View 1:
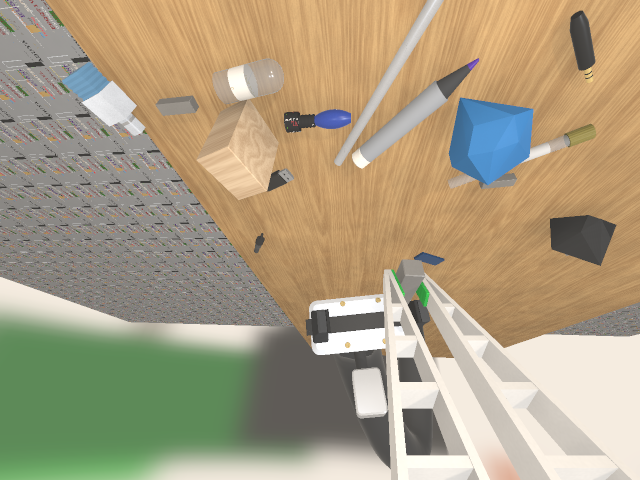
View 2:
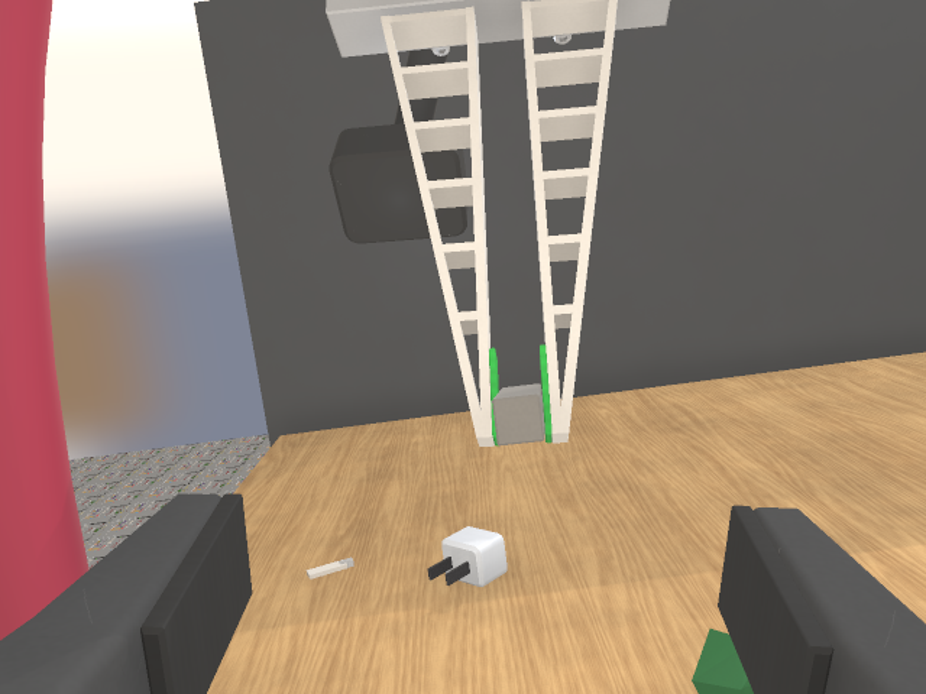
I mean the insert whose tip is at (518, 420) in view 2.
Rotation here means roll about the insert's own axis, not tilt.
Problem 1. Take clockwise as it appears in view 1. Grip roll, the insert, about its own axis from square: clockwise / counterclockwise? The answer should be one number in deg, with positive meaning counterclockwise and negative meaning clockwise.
-3
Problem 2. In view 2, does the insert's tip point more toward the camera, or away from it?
toward
